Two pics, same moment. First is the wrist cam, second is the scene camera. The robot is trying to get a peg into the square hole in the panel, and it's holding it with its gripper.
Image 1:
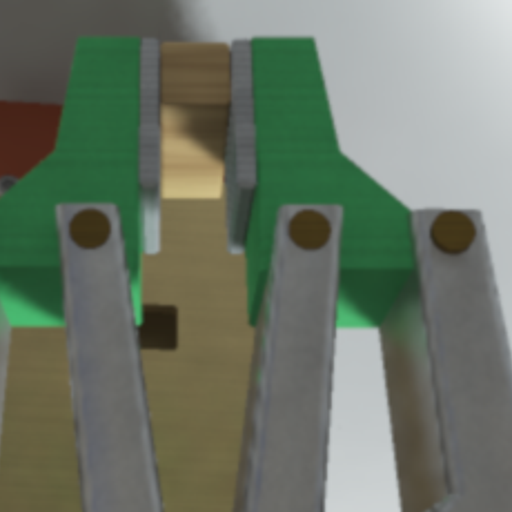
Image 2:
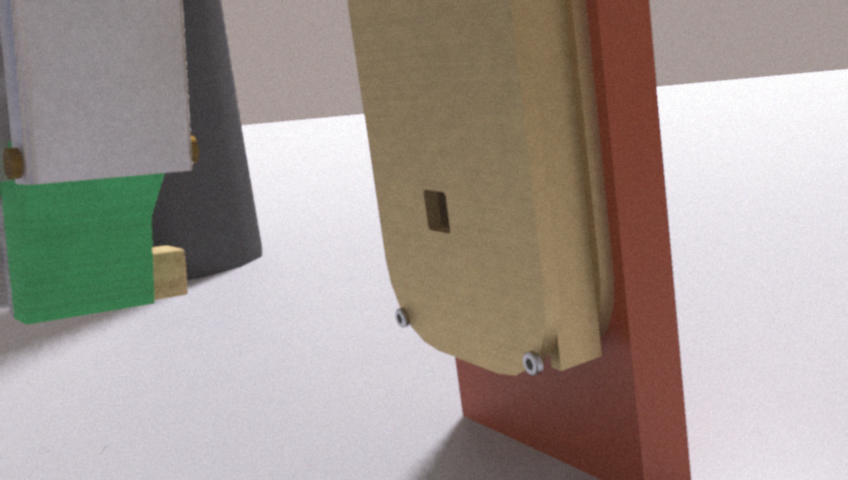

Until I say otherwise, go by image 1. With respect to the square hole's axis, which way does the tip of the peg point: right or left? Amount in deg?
Right, 4.2°

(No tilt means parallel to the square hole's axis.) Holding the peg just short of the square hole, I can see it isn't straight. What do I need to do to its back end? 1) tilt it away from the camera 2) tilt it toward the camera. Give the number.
1

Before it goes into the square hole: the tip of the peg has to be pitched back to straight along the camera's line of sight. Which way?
Toward the lens

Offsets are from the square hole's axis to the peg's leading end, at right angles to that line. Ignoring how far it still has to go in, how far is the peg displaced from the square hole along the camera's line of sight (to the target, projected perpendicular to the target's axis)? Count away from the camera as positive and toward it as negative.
-1 mm

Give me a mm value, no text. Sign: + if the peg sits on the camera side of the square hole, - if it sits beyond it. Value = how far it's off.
1
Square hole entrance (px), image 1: x=153, y=326
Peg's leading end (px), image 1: x=190, y=171
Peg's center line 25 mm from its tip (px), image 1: x=194, y=84
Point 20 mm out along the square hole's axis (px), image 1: x=164, y=279
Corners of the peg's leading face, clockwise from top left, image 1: x=160, y=144, x=219, y=144, x=221, y=199, x=160, y=198
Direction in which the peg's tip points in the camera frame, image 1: [0.02, 0.47, 0.88]
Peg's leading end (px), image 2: x=177, y=269
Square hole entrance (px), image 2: x=436, y=211
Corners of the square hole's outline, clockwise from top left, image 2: x=422, y=189, x=445, y=192, x=450, y=234, x=428, y=229
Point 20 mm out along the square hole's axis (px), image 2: x=354, y=231
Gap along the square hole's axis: 57 mm
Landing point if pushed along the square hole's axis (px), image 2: x=436, y=206
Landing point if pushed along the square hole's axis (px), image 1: x=153, y=332
